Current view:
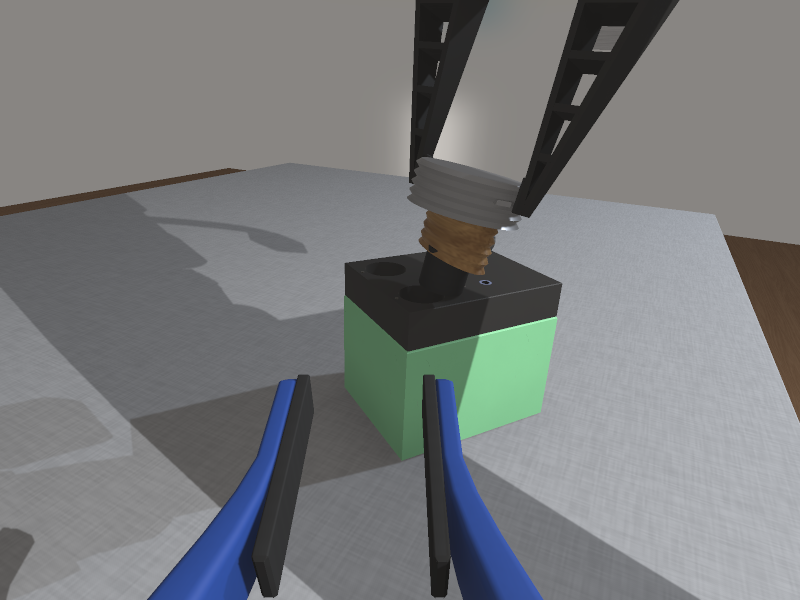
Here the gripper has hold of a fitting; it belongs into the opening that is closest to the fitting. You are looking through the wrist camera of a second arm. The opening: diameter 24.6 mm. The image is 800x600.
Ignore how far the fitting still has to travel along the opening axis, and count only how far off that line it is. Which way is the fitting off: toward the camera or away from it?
Away from the camera, 4.1 mm.

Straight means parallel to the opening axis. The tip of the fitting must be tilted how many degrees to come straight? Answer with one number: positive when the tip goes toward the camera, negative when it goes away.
-3.9°

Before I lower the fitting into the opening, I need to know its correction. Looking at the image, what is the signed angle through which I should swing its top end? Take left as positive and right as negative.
11.7°

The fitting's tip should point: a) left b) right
b
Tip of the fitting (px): (440, 287)
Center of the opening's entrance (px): (421, 293)
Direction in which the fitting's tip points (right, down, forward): [-0.24, 0.91, 0.34]
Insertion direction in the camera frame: [-0.04, 0.92, 0.40]
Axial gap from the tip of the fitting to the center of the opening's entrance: 2.6 mm
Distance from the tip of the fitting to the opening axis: 10.2 mm
